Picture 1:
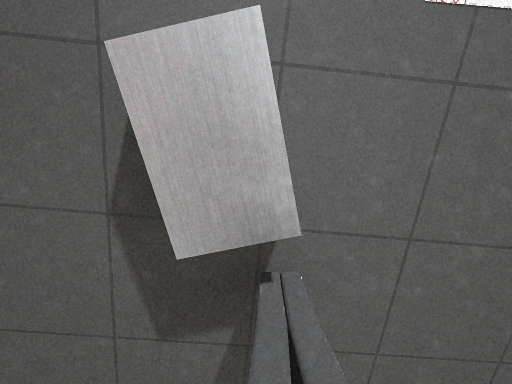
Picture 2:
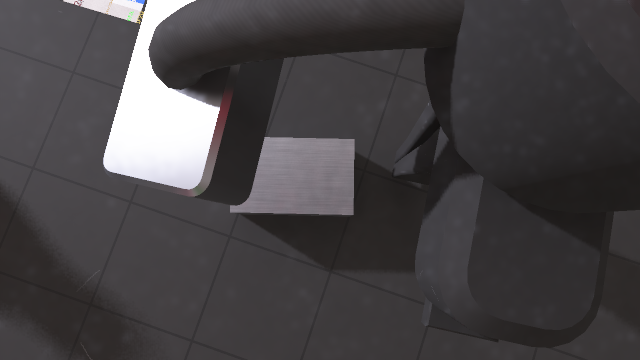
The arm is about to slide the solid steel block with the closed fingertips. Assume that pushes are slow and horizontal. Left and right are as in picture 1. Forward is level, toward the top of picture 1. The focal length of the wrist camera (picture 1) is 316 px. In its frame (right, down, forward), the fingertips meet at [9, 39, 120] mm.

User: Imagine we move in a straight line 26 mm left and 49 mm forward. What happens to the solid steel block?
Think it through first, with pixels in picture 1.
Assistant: The push goes from [279, 295] to [205, 171].
In picture 1, it goes mostly up.
The center of mass is at [217, 139].
The push's line passes left of the center of mass.
Pushing up, left of the center of mass, turns it clockwise.
Answer: It slides, and turns clockwise by about 15° (seen from above).

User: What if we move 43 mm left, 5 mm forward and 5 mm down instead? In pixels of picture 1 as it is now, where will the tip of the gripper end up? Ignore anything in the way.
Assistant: [168, 278]

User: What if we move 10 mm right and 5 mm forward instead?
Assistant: [305, 283]
